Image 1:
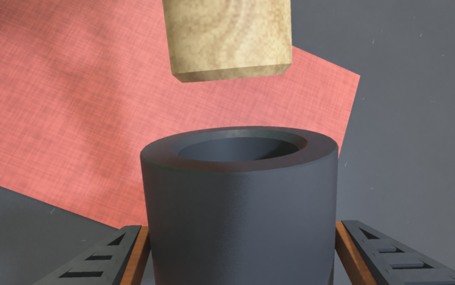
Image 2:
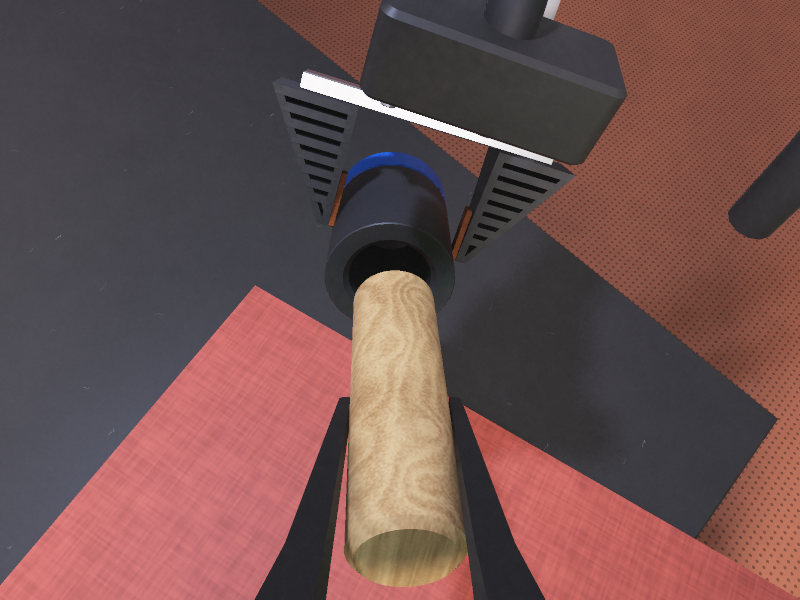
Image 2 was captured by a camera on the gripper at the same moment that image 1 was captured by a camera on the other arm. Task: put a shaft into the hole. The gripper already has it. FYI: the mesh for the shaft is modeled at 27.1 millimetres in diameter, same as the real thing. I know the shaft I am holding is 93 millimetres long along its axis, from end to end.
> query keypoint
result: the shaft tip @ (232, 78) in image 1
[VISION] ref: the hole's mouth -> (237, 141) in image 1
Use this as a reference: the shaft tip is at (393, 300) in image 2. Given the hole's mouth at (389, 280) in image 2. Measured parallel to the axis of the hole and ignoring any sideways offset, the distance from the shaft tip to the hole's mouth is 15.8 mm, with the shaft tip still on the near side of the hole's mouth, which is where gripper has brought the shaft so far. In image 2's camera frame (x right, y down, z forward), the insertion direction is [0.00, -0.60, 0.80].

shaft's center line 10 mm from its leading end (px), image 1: (228, 31)
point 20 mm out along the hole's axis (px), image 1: (234, 59)
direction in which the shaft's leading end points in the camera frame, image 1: [0.09, 0.97, 0.23]
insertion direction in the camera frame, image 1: [0.05, 0.97, 0.22]
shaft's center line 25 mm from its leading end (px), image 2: (396, 349)
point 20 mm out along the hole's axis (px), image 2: (389, 314)
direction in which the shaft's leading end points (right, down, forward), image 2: [-0.04, -0.60, 0.80]
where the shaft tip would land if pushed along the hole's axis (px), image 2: (394, 274)
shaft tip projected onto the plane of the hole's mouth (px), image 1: (235, 144)
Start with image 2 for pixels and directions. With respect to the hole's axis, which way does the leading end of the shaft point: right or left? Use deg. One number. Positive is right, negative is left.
-2.2
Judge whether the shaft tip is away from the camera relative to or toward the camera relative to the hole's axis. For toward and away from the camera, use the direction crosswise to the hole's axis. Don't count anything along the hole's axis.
toward
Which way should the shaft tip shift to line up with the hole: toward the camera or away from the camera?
away
